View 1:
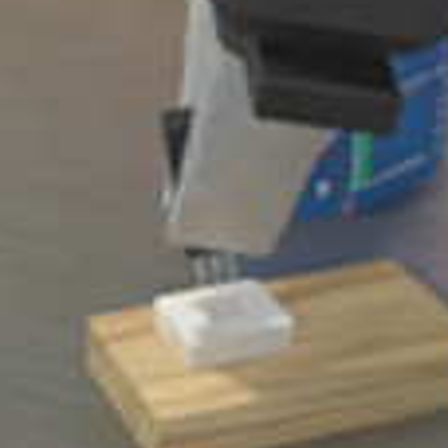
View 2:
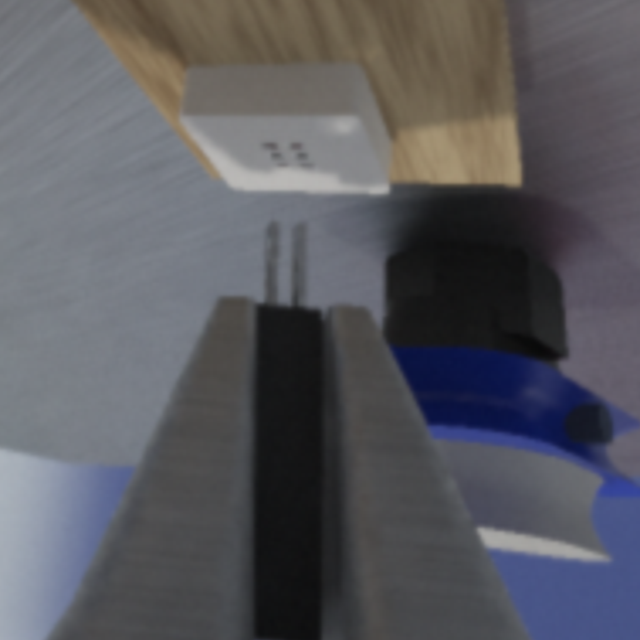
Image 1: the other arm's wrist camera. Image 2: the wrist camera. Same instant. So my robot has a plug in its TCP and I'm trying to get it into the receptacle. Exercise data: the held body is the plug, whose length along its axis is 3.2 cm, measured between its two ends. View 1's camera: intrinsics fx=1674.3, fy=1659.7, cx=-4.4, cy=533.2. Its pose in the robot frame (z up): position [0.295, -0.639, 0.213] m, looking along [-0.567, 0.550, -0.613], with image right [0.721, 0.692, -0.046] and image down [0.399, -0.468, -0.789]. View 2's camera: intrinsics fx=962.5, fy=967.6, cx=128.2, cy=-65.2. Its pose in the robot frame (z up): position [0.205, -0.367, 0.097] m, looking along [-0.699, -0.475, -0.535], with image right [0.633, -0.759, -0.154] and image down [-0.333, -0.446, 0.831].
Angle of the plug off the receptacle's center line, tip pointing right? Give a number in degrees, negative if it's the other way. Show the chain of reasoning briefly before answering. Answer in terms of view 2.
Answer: Tip at (286, 224)
30 mm back along its center line: (278, 598)
If it were straight, that would be at (260, 604)
The difference has a component of 17.5 px right
At about 12.64 px/mm, that's 17.5 / 12.64 = 1.4 mm
Its tail end leans asin(1.4 / 30) = 3° that way, so its tip points left
Answer: -3
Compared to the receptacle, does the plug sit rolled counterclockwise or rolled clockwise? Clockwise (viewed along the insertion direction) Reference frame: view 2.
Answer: clockwise
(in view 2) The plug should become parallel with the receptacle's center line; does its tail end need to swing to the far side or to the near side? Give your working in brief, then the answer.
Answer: If it were straight, the plug would be seen about 73° from end-on
It's seen about 84° from end-on
Its tail end leans 84 - 73 = 11° to the far side, so its tip points to the near side
Answer: near side
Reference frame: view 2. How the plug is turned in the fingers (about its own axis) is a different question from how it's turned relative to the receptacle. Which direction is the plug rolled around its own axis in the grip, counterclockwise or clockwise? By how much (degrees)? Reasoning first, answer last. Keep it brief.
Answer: Across its tip, its midline runs from (268, 223) to (303, 226)
Square in the fingers, that would run from (268, 223) to (303, 226)
So it's rolled about 0°
Answer: 0°
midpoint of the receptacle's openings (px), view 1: (223, 311)
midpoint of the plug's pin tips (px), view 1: (218, 280)
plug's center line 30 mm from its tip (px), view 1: (190, 127)
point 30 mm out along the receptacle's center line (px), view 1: (230, 153)
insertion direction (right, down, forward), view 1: [0.05, 0.79, 0.61]
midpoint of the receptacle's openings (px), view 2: (288, 156)
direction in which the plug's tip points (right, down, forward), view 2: [0.08, -0.92, 0.37]
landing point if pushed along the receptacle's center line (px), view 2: (290, 161)
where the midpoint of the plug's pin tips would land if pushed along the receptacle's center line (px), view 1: (216, 312)
